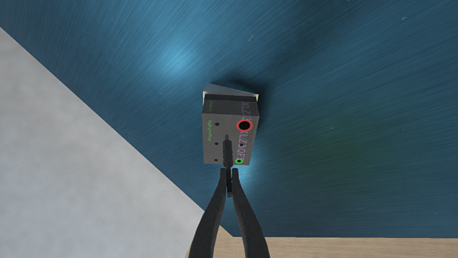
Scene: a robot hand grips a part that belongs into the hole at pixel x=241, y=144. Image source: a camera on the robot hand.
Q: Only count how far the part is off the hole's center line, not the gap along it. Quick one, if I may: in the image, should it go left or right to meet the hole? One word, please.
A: right
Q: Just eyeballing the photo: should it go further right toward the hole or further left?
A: It should go further right.
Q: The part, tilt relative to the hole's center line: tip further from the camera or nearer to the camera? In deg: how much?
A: 0°
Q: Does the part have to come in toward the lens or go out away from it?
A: out
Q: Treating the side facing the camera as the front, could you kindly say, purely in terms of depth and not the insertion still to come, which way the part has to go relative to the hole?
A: Toward the back
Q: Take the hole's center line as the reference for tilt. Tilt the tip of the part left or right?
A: Right
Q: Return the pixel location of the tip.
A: (226, 134)
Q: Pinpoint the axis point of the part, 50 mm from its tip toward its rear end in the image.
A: (228, 166)
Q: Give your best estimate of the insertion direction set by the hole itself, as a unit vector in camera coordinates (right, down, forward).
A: [0.00, -0.66, 0.75]
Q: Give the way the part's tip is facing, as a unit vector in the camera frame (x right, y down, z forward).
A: [-0.04, -0.66, 0.75]
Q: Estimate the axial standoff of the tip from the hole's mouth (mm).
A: 5.4 mm
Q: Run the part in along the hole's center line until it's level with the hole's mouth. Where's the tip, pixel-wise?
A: (226, 132)
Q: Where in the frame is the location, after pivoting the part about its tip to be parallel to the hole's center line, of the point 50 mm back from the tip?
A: (226, 166)
